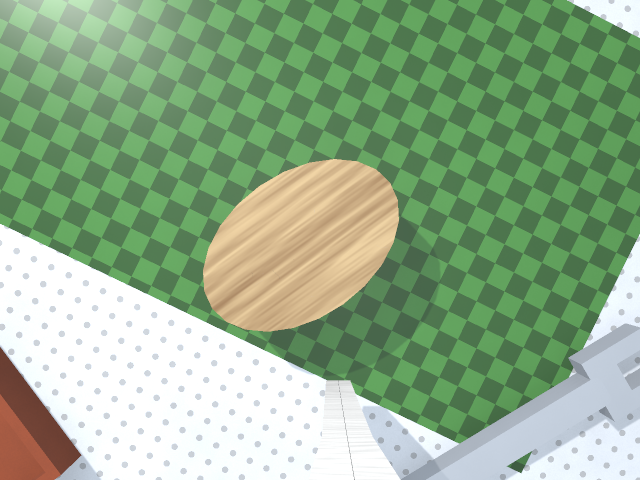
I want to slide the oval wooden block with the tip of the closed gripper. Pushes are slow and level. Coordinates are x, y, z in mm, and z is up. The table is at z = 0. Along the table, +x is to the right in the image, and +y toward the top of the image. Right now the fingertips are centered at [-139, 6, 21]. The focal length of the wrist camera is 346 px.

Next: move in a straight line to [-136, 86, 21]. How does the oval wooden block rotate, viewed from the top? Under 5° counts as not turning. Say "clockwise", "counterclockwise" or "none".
counterclockwise

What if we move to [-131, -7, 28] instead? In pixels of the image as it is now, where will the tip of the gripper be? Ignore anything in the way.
[355, 416]
